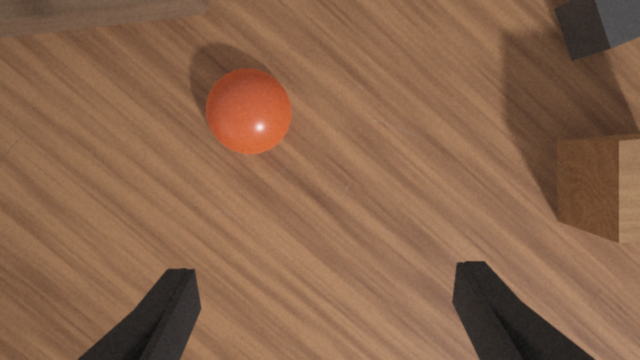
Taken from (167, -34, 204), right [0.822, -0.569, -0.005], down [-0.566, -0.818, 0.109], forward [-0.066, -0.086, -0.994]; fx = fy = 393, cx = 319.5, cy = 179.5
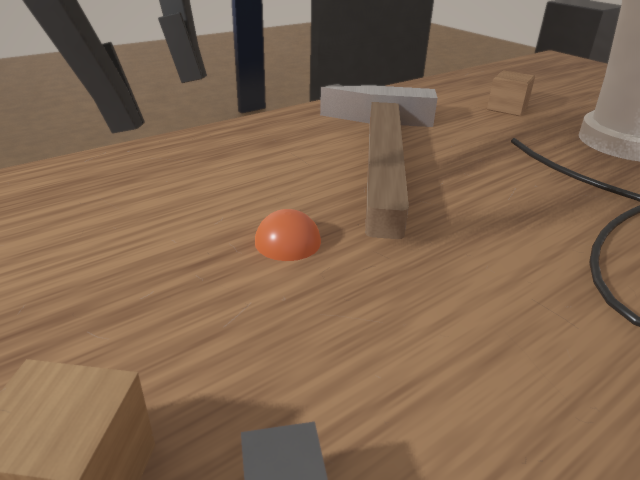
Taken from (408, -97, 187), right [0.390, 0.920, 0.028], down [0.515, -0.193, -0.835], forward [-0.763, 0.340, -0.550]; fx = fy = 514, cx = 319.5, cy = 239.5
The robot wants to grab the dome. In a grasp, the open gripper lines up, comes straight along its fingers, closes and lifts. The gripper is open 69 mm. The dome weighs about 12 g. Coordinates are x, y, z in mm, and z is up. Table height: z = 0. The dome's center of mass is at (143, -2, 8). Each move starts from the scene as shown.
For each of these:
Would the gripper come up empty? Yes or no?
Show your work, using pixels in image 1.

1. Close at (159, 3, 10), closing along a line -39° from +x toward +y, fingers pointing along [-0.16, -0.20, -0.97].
Open fingertips: (195, 77) and (337, 89)
Their height above the table: 10 mm
Way in: clear.
The fingers overlap it by 8 mm from their tips.
They meet a corner or a slope.
That's too steep for friction to hold.
Answer: Yes

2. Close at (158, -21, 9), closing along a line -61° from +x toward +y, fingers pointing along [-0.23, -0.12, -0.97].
Open fingertips: (228, 94) and (354, 158)
Their height above the table: 9 mm
Way in: a finger hits the dome at (223, 92).
Answer: Yes
